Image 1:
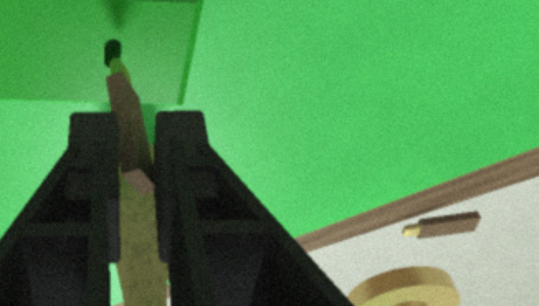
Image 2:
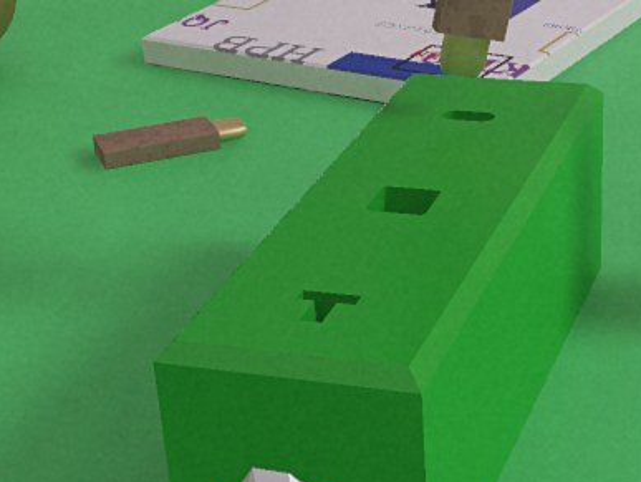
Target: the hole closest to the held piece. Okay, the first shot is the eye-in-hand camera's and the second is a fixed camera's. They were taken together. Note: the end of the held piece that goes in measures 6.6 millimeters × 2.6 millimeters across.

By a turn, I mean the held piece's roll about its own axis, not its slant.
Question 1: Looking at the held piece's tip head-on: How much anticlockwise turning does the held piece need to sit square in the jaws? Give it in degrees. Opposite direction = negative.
22
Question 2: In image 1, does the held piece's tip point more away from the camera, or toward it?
away
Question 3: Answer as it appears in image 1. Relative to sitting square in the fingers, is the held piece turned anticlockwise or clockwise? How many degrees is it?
22° anticlockwise
